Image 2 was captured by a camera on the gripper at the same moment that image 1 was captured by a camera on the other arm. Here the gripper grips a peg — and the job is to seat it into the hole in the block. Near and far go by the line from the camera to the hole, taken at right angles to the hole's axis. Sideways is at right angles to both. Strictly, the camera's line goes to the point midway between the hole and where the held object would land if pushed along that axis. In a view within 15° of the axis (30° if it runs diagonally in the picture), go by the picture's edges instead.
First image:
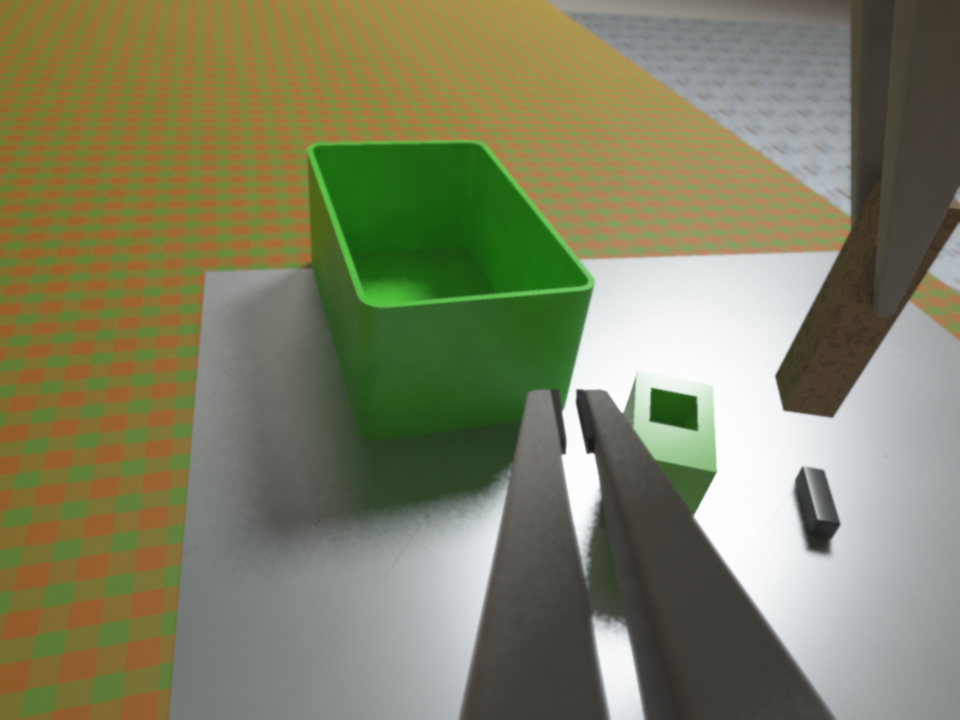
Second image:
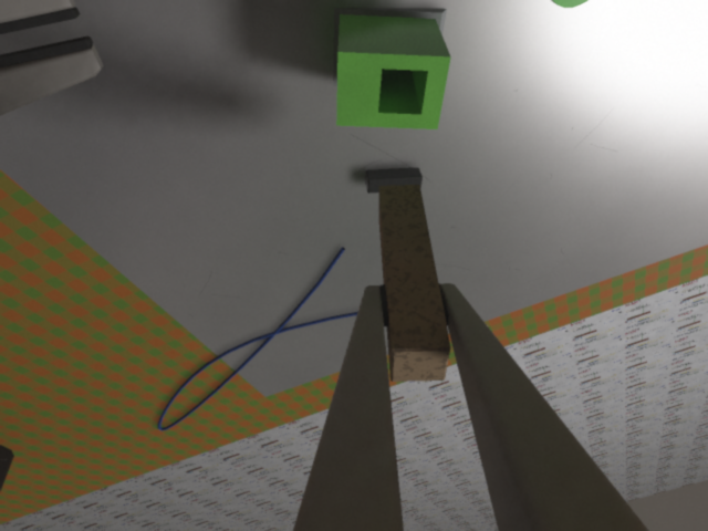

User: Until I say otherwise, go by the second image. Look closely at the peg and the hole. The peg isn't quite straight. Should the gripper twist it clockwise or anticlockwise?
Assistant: clockwise
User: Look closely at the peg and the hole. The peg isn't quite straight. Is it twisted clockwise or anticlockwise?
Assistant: anticlockwise
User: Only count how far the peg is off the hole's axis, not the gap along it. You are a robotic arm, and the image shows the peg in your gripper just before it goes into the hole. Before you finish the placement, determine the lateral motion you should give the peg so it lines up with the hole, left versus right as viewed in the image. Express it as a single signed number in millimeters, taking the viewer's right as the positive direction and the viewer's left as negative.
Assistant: +7.7 mm
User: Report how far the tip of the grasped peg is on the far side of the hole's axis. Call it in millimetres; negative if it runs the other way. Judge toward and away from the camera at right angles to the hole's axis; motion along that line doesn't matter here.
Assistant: 38.8
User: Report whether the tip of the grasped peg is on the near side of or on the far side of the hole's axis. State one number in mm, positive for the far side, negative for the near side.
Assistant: 38.8
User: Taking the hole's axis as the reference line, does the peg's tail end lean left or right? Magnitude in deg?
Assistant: 0 degrees
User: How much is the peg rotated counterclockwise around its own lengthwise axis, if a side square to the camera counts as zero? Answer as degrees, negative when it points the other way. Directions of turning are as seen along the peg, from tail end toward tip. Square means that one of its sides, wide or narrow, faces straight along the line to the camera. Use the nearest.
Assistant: -8
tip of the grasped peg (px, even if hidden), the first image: (802, 397)
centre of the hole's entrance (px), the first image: (673, 408)
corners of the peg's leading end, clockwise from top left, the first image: (775, 378), (819, 384), (829, 417), (783, 411)
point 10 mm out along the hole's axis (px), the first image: (681, 389)
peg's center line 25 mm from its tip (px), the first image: (833, 344)
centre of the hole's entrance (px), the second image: (402, 92)
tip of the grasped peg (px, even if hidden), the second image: (398, 200)
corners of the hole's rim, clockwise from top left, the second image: (381, 68), (428, 70), (421, 114), (378, 112)
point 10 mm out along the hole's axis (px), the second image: (404, 104)
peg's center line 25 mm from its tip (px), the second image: (403, 240)
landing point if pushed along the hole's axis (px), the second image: (395, 179)
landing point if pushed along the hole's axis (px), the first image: (784, 427)
